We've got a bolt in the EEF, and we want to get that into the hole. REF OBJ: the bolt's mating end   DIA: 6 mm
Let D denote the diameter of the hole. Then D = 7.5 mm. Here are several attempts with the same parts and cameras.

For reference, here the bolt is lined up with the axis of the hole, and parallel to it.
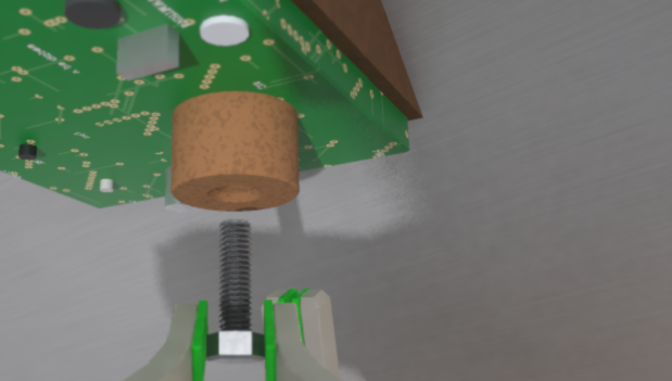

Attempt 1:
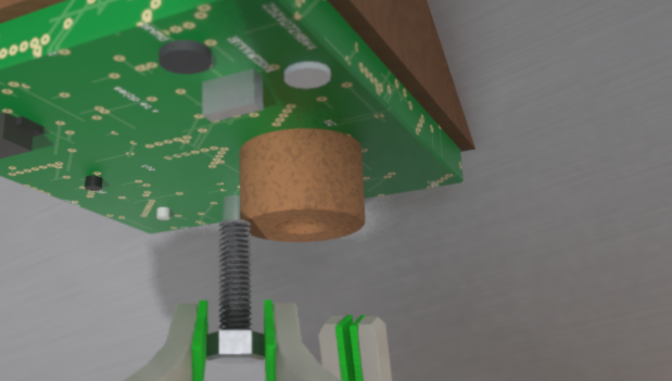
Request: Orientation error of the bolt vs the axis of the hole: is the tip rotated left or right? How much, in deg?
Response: 0.3° left

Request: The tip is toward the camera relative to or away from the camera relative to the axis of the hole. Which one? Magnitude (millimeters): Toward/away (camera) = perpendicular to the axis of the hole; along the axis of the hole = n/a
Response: 6.8 mm toward

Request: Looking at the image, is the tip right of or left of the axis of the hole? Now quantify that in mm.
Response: 12.5 mm left

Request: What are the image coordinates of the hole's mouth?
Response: (302, 226)

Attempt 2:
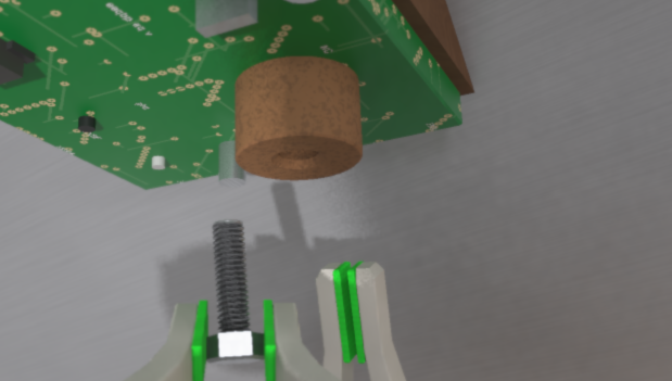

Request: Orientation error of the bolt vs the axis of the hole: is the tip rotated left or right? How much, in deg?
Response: 3.4° left

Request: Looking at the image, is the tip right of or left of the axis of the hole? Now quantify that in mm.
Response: 13.1 mm left

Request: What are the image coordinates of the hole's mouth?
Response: (298, 159)

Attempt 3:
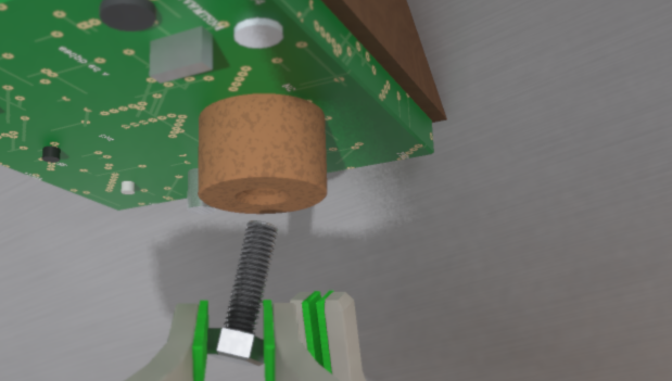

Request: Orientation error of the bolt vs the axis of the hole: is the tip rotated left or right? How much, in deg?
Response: 13.1° right

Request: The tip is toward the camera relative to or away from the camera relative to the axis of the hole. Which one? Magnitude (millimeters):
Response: 0.3 mm away

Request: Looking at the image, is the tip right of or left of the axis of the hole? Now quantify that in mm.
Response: 0.0 mm

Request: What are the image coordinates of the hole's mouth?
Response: (262, 196)
